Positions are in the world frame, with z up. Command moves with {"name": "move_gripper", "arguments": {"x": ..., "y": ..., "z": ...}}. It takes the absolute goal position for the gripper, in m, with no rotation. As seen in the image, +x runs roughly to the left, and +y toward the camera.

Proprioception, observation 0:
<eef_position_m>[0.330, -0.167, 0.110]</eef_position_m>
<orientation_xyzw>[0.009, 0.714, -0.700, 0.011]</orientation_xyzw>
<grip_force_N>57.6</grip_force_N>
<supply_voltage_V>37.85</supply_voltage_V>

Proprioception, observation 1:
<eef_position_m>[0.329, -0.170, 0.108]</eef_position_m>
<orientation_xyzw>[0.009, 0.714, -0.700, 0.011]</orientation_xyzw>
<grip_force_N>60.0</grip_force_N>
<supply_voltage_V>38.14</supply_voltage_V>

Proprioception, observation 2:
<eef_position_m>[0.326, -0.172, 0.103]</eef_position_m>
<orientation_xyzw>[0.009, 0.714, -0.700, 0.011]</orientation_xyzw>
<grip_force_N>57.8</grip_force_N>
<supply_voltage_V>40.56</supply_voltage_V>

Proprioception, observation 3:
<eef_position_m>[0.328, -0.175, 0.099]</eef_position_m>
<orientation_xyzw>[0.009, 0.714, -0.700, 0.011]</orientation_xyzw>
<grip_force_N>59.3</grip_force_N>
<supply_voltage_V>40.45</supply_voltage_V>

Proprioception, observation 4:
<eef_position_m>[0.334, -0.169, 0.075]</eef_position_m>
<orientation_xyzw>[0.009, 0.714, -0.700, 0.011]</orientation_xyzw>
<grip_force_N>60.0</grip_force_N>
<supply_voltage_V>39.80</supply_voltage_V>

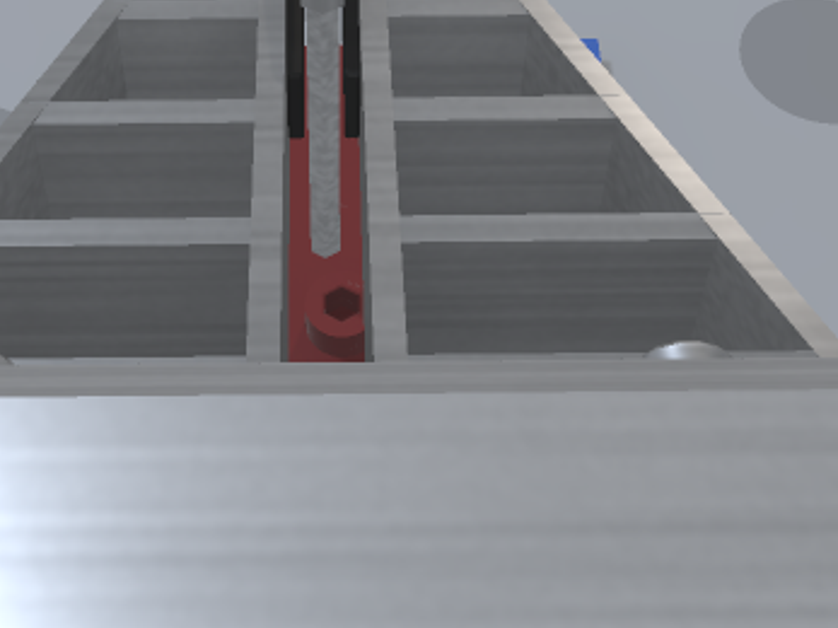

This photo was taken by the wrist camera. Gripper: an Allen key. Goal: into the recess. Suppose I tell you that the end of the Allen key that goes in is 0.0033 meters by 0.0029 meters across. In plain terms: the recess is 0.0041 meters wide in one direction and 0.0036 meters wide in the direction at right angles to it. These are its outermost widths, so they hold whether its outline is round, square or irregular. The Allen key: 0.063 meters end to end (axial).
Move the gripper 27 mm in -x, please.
{"name": "move_gripper", "arguments": {"x": 0.307, "y": -0.169, "z": 0.075}}

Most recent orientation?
[0.009, 0.714, -0.700, 0.011]

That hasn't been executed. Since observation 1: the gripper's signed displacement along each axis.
[0.005, 0.001, -0.033]

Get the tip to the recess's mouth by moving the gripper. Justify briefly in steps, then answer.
Now at [0.334, -0.169, 0.075]
Move by [-0.001, 0.002, -0.009]
x: 0.334 - 0.001 = 0.333
y: -0.169 + 0.002 = -0.167
z: 0.075 - 0.009 = 0.066
So: {"name": "move_gripper", "arguments": {"x": 0.333, "y": -0.167, "z": 0.066}}
